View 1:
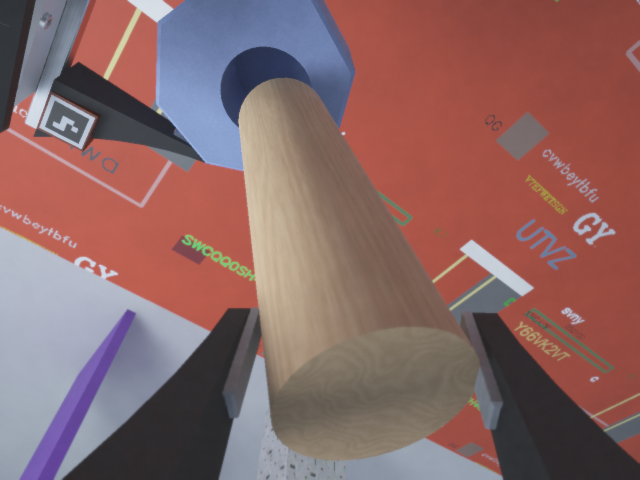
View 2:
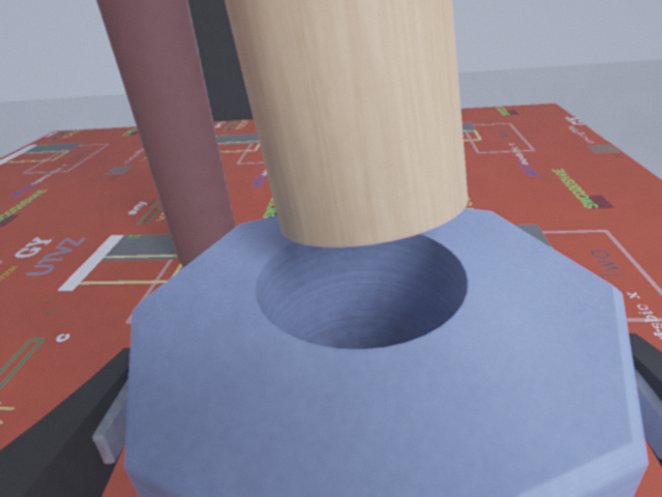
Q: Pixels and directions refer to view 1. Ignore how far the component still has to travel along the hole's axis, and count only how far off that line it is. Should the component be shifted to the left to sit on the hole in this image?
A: Yes

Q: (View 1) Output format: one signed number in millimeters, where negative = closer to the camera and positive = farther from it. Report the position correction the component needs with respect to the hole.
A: -5

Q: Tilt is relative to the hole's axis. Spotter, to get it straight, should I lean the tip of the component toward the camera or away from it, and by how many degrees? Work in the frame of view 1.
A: Toward the camera, 3°

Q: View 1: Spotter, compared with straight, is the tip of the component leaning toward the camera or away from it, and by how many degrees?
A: Away from the camera, 3°

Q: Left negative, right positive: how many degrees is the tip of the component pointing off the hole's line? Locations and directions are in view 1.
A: -10°

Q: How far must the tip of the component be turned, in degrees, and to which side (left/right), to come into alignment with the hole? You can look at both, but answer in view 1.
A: 10 degrees, right
